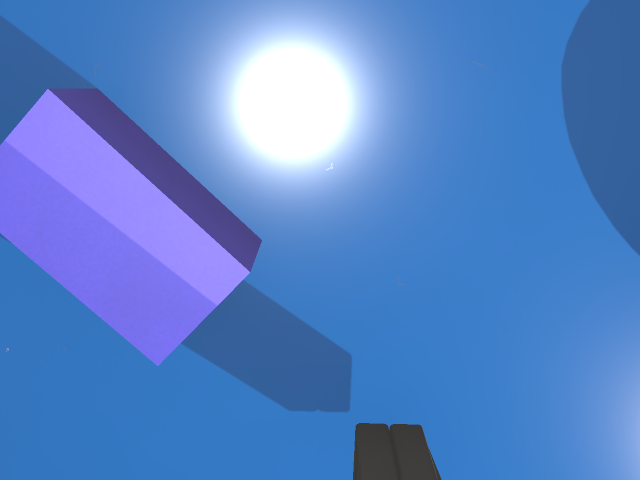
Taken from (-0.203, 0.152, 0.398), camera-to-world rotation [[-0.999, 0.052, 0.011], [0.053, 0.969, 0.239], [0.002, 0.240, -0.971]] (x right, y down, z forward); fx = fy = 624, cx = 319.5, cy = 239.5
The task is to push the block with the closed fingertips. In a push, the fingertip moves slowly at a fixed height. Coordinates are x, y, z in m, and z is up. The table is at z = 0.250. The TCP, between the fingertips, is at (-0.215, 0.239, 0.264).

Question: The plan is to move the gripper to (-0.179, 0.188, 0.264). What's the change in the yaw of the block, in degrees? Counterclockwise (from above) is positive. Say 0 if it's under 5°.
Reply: 11
